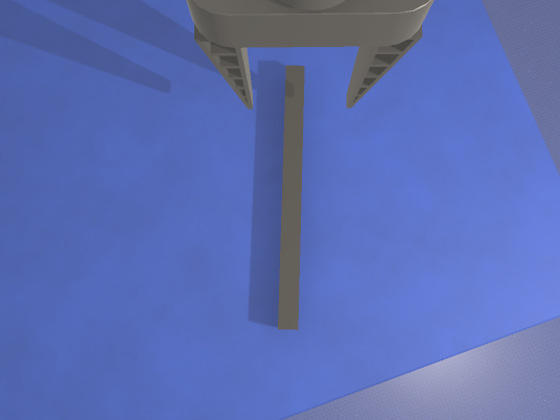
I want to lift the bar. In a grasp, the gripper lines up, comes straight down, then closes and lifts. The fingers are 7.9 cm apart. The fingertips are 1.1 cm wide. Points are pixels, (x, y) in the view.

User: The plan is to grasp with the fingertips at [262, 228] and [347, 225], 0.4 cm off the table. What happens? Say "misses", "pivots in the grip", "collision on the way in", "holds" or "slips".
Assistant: holds
